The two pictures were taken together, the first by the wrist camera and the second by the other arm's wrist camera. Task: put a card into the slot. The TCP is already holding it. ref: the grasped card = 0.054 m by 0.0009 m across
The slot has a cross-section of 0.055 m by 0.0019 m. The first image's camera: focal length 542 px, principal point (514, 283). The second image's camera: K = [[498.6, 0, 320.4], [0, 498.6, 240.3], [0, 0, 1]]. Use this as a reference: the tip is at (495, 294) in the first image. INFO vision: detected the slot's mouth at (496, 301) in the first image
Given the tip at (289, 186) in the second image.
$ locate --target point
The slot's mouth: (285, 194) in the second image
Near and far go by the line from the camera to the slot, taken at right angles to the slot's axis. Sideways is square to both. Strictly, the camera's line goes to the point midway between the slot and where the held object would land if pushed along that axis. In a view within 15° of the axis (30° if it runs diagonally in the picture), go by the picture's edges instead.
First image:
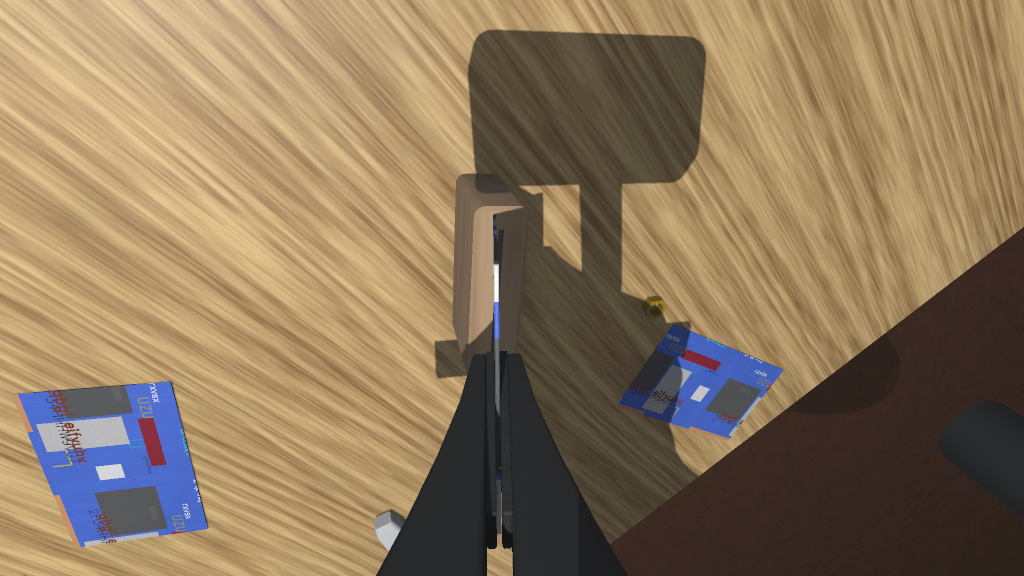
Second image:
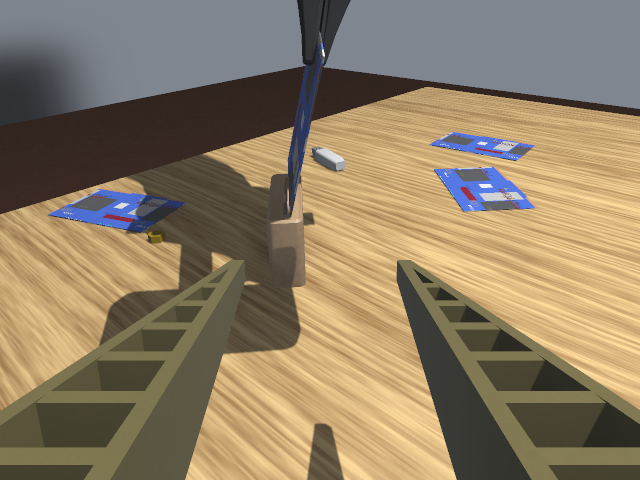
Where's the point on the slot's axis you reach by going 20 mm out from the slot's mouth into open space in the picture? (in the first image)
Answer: (509, 330)

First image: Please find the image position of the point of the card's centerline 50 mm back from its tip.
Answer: (496, 343)

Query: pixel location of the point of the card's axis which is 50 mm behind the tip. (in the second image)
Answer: (305, 105)

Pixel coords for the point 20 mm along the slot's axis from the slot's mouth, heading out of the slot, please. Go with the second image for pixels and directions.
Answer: (283, 161)

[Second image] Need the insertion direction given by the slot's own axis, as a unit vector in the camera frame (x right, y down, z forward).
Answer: [0.03, 0.88, 0.47]

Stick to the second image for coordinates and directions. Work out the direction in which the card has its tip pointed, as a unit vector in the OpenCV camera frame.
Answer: [-0.20, 0.74, 0.65]

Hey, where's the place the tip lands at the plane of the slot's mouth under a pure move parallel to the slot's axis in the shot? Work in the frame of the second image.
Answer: (290, 199)

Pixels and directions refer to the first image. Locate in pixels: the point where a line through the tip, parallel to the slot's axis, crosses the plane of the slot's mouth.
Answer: (490, 284)

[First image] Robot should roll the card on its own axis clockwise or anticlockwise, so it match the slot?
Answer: clockwise

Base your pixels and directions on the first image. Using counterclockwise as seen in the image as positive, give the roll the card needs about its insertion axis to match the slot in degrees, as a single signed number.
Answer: -2

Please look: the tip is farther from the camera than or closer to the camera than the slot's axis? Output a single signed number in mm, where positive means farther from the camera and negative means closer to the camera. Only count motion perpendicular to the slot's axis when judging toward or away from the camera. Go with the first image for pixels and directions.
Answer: -7

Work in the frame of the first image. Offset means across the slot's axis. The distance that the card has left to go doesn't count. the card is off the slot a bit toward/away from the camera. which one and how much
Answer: toward, 7 mm

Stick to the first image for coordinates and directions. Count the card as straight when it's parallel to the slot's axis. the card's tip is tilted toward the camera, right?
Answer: no

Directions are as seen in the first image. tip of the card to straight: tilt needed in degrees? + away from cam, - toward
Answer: -17°

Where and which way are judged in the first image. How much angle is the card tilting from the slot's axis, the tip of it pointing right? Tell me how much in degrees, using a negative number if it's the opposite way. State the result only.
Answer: 6
